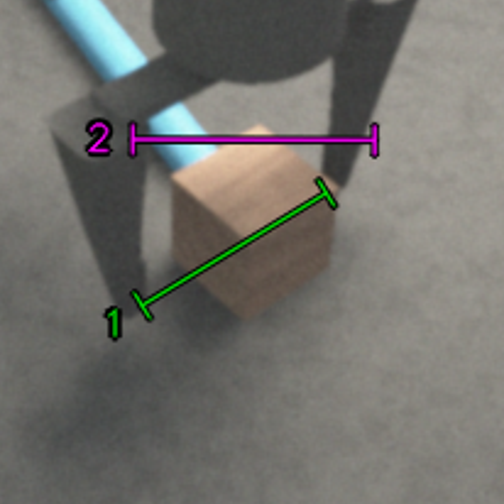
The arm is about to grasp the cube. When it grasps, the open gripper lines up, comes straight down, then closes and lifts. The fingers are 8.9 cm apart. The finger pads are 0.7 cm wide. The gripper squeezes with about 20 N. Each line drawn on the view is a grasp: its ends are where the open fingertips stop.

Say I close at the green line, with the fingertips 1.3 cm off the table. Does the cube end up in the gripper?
Yes.
